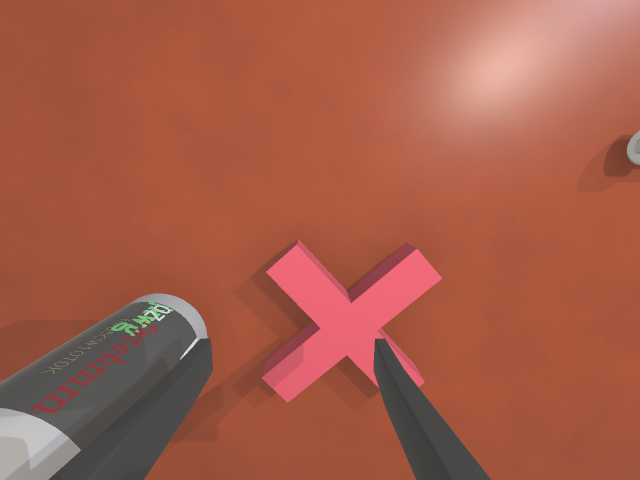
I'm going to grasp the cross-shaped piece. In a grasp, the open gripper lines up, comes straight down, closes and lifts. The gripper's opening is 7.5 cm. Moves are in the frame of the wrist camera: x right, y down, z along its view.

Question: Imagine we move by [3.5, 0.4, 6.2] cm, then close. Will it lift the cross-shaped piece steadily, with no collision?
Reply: Yes

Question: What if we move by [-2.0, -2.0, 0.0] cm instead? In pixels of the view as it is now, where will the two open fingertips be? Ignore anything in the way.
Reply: [169, 312] and [331, 312]

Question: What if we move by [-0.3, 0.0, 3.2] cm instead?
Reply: [228, 331] and [357, 332]
